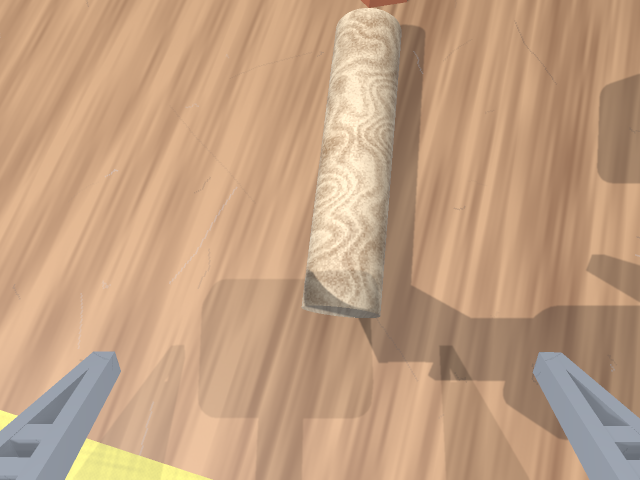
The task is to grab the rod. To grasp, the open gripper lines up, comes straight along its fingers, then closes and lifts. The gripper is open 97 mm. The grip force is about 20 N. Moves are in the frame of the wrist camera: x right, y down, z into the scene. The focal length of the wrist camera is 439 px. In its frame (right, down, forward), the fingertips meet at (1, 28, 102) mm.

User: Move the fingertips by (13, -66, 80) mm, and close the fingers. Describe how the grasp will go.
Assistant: It's held firmly, and lifts cleanly.

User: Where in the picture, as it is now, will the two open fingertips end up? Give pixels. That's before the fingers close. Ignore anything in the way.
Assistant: (238, 149) and (472, 148)

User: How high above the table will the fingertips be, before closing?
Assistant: 23 mm

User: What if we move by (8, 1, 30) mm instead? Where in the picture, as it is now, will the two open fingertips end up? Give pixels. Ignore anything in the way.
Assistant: (189, 337) and (512, 337)

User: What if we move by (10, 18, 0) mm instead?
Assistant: (162, 437) and (581, 438)

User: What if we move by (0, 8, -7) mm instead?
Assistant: (102, 407) and (552, 408)
